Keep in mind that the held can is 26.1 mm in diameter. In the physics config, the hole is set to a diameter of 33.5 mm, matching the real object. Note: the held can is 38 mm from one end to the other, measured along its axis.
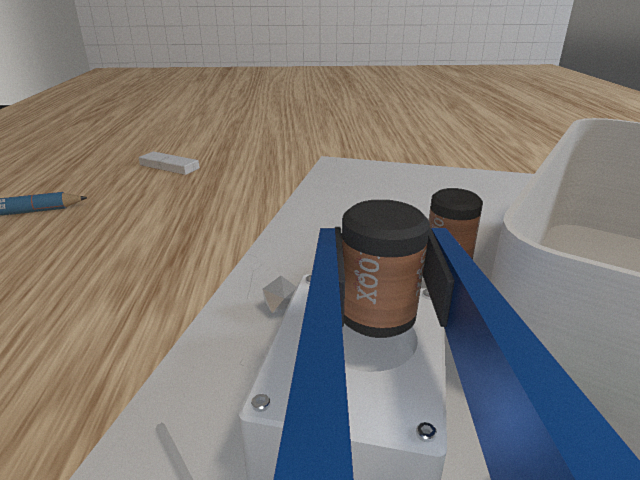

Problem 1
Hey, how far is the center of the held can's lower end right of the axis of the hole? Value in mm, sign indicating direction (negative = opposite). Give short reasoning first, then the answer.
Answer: Bottom at (376, 316), hole at (367, 335)
Gap along the axis ≈ 5.4 mm
Pushed straight in, it lands at (375, 329)
Its miss has a component of 8.0 px right
Scale that way ≈ 2.97 px/mm
Offset = 8.0 / 2.97 = 2.7 mm
So: 2.7
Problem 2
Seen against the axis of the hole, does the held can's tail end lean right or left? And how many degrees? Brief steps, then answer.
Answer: Bottom at (376, 316)
30 mm back along its center line: (383, 237)
If it were straight, that would be at (382, 238)
The difference has a component of 1.7 px right
At about 3.29 px/mm, that's 1.7 / 3.29 = 0.5 mm
Its tail end leans asin(0.5 / 30) = 1° that way, so its bottom points left
So: 1° right
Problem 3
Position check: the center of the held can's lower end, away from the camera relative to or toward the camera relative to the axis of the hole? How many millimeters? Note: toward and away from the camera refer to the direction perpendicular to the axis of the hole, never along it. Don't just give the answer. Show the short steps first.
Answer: Bottom at (376, 316), hole at (367, 335)
Gap along the axis ≈ 5.4 mm
Pushed straight in, it lands at (375, 329)
Its miss has a component of 6.9 px away from the camera
Scale that way ≈ 1.92 px/mm
Offset = 6.9 / 1.92 = 3.6 mm
So: 3.6 mm away
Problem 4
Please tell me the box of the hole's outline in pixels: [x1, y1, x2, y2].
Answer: [317, 305, 417, 371]
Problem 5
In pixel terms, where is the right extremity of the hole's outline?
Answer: (417, 340)
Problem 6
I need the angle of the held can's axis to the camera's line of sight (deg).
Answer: 53
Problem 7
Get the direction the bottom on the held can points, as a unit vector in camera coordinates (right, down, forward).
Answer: [-0.02, 0.88, 0.47]
